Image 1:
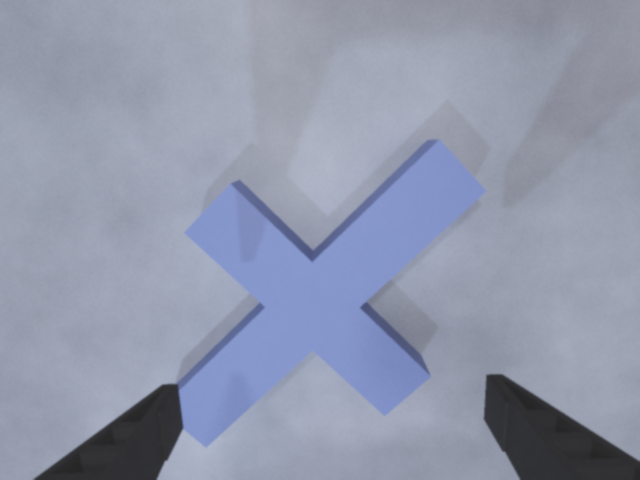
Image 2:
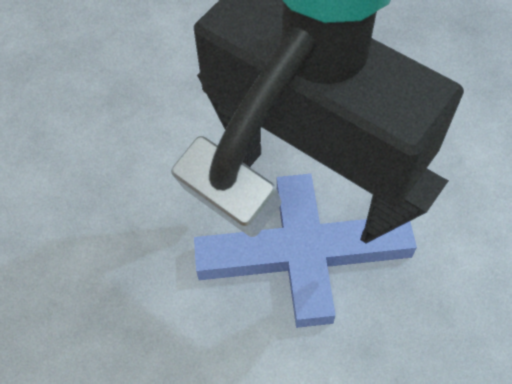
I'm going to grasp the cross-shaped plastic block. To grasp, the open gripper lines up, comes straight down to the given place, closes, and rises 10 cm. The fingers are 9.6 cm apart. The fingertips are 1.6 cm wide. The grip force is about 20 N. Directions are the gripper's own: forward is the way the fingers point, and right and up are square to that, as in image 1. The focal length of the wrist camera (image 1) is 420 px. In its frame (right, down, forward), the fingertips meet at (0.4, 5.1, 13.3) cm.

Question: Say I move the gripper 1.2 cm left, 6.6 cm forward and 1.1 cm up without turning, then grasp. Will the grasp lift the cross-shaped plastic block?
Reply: Yes.

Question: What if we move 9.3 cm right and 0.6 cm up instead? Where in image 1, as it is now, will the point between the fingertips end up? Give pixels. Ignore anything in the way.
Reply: (630, 374)

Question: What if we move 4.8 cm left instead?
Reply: (180, 405)

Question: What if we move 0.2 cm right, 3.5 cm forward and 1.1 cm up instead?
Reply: (335, 323)

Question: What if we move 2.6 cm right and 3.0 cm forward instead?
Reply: (396, 352)

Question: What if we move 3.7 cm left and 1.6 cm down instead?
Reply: (221, 448)

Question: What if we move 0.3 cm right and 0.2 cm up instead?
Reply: (341, 395)

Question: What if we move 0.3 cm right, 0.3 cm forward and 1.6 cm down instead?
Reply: (341, 440)
